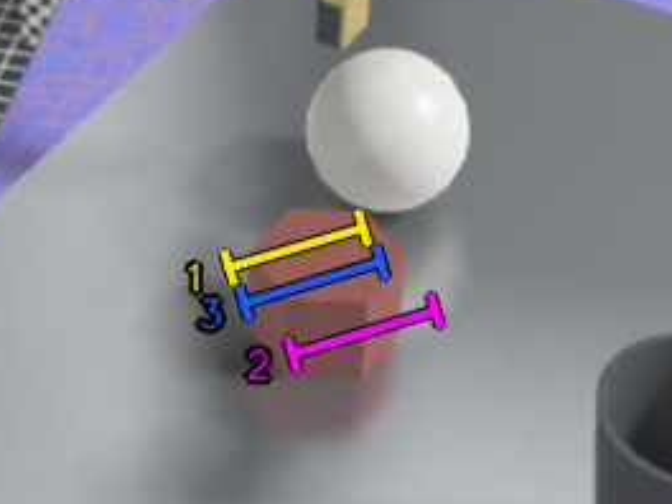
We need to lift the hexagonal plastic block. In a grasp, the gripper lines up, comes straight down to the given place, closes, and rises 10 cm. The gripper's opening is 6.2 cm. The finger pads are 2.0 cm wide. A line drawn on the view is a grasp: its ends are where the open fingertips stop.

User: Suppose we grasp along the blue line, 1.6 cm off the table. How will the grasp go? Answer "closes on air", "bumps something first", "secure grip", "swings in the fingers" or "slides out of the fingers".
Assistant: secure grip
